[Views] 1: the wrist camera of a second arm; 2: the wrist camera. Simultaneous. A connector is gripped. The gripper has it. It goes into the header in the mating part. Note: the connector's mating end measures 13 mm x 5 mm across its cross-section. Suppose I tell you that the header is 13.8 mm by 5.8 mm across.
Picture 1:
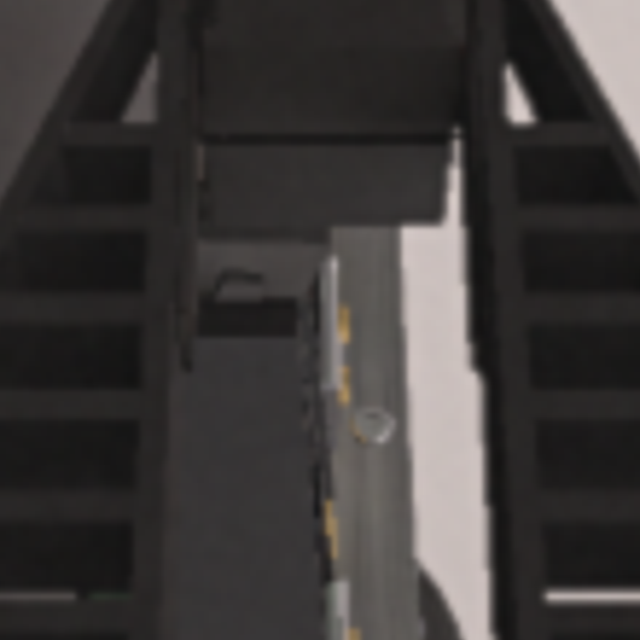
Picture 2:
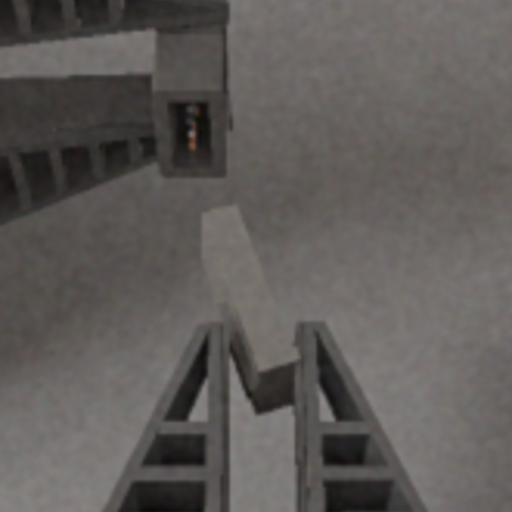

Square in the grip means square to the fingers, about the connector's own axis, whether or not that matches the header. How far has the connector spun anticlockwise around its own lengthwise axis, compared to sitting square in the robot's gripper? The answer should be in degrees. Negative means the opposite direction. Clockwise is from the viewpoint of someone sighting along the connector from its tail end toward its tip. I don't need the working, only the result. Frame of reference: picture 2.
-1
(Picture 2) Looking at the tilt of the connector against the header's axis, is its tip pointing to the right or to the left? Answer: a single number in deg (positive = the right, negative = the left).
-19
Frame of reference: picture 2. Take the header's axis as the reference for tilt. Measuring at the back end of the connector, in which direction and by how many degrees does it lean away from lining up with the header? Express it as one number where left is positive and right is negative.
-19°
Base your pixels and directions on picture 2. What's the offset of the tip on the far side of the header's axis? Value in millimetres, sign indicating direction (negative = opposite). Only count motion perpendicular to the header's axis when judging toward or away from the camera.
5
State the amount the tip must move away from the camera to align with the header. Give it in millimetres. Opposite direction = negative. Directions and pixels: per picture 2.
-5
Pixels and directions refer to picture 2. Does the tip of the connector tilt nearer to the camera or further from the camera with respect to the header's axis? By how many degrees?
5° nearer
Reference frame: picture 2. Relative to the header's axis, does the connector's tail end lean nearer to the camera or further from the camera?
Further
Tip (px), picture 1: (254, 215)
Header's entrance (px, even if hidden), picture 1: (325, 171)
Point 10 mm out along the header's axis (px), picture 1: (324, 239)
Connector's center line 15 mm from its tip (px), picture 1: (240, 251)
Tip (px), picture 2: (218, 233)
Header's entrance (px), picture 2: (190, 136)
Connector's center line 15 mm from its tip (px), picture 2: (252, 324)
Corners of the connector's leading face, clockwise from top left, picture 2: (200, 212), (235, 202), (234, 252), (202, 261)
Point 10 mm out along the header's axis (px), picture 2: (188, 191)
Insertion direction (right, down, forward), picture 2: [-0.01, -0.84, 0.54]
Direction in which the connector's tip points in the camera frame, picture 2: [-0.33, -0.84, 0.42]
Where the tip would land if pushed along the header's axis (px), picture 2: (219, 162)
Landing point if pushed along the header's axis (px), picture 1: (252, 127)
